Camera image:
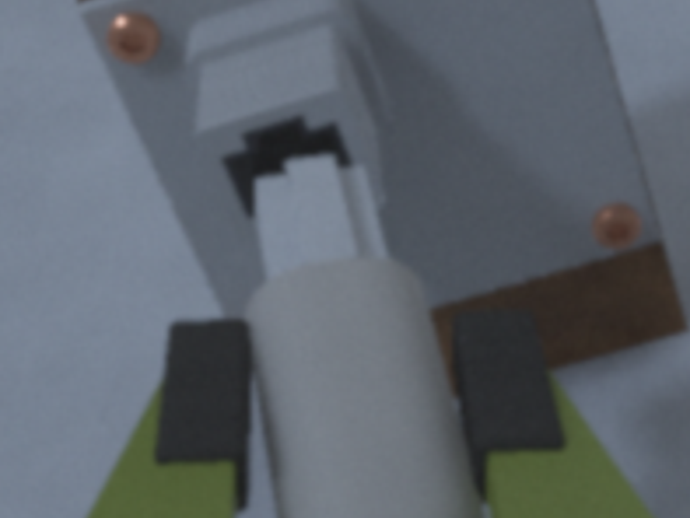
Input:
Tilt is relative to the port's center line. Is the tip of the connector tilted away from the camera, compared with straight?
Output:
No
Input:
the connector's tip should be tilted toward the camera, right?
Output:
no
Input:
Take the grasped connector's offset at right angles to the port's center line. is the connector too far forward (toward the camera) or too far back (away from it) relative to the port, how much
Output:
too far forward, 4.9 mm
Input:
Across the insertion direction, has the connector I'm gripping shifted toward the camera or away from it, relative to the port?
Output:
It has shifted toward the camera.
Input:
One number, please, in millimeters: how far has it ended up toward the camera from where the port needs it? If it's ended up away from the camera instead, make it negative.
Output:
+4.9 mm
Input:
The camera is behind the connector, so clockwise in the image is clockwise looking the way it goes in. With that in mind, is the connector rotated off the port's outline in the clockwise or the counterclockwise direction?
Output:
It's rotated off in the clockwise direction.
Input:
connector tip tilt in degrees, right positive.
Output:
-8
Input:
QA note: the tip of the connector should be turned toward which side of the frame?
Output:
Right
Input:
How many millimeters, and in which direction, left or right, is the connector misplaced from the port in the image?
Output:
2.0 mm, right
